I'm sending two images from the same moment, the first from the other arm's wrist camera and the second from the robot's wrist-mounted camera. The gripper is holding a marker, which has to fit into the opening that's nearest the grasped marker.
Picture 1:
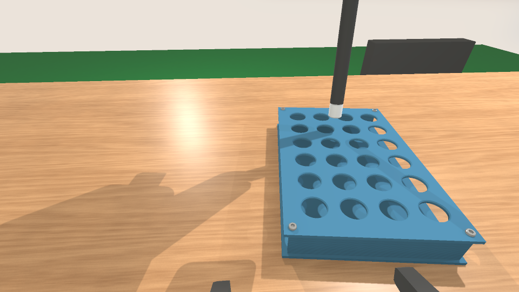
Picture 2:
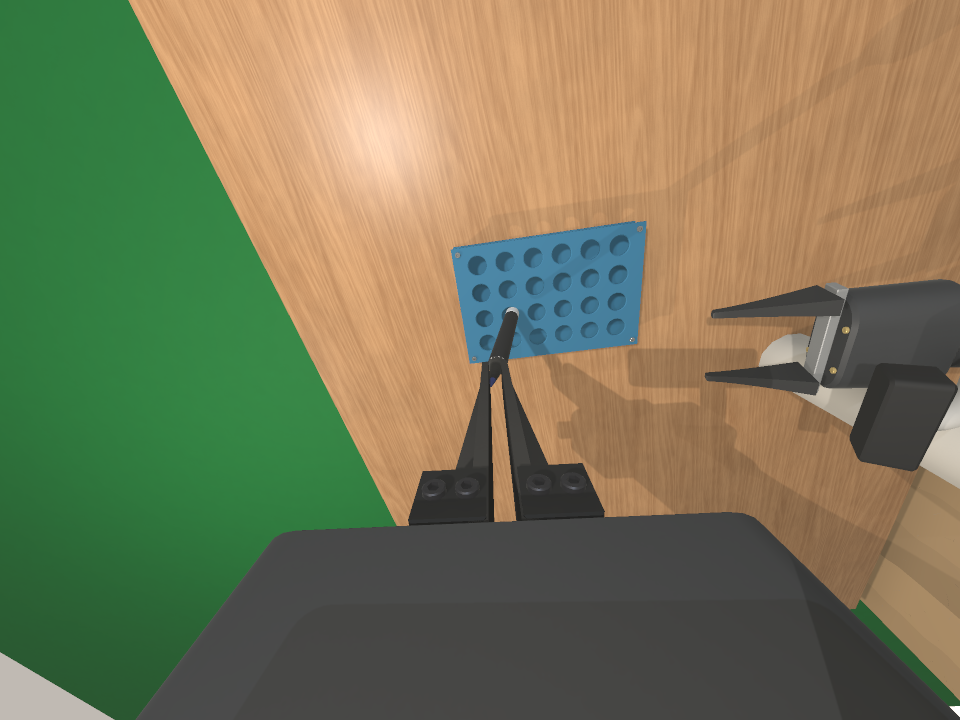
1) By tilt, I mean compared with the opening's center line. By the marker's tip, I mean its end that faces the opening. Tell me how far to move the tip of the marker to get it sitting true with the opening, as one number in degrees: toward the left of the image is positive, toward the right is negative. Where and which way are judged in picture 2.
10°

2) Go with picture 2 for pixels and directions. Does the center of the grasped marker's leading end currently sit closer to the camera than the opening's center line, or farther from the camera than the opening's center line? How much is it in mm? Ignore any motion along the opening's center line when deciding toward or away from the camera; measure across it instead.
6.2 mm closer

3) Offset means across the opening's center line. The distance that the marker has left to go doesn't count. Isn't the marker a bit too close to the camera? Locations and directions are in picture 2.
Yes
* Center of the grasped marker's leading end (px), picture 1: [334, 116]
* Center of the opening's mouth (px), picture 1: [325, 128]
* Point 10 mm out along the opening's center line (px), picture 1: [326, 119]
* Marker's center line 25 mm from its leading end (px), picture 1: [338, 90]
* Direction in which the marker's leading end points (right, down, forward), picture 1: [0.00, 0.91, 0.42]
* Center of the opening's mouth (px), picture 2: [510, 315]
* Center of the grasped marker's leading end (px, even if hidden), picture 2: [512, 313]
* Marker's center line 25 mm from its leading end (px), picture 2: [510, 321]
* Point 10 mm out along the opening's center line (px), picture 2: [511, 318]
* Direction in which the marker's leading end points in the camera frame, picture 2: [0.18, -0.43, 0.88]
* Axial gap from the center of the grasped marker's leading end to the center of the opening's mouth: 14.1 mm
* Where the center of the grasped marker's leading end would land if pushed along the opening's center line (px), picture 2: [511, 309]
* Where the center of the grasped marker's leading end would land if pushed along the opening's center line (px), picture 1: [332, 129]

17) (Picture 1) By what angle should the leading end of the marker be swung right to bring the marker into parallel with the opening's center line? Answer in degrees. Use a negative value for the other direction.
-3

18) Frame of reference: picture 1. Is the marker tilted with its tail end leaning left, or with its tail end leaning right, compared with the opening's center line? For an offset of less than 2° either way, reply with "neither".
Left
